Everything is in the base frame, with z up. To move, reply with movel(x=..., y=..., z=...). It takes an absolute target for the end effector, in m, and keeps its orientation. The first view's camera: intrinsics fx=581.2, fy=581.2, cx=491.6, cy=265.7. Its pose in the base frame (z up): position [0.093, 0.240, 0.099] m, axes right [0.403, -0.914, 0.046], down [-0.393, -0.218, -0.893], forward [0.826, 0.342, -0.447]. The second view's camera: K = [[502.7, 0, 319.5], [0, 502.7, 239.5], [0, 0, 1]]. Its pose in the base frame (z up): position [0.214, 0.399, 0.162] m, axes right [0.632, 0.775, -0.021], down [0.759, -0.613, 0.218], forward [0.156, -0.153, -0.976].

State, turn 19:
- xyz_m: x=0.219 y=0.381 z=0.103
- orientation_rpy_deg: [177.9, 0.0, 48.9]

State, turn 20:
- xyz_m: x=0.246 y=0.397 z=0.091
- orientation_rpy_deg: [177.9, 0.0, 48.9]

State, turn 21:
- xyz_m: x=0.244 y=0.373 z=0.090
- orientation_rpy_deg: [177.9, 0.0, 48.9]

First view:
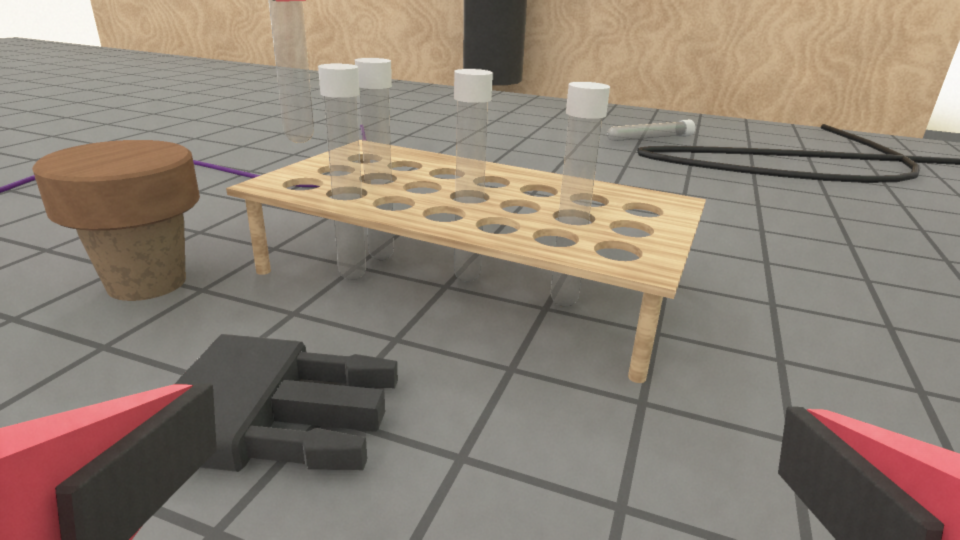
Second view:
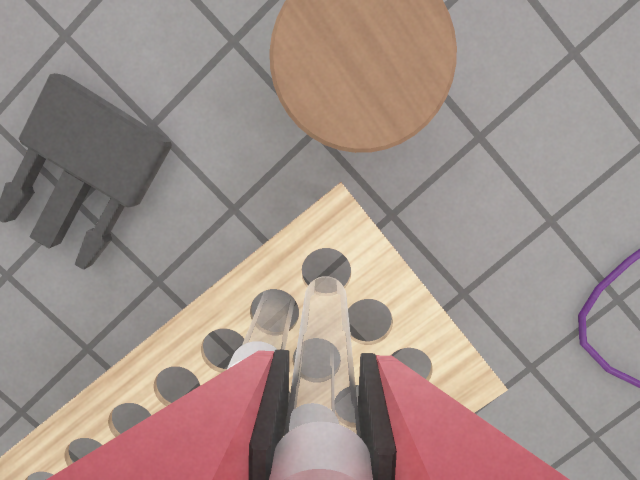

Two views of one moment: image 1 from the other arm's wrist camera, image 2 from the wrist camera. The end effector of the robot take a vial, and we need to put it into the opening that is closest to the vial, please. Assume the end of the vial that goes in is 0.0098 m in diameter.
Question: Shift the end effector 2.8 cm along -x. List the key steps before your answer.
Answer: Now at x=0.244 y=0.373 z=0.090
Move by x=-0.028 y=0.000 z=0.000
x: 0.244 - 0.028 = 0.216
y: 0.373 + 0.000 = 0.373
z: 0.090 + 0.000 = 0.090
Answer: movel(x=0.216, y=0.373, z=0.090)

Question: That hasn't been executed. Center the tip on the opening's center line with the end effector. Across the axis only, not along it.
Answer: movel(x=0.244, y=0.373, z=0.090)
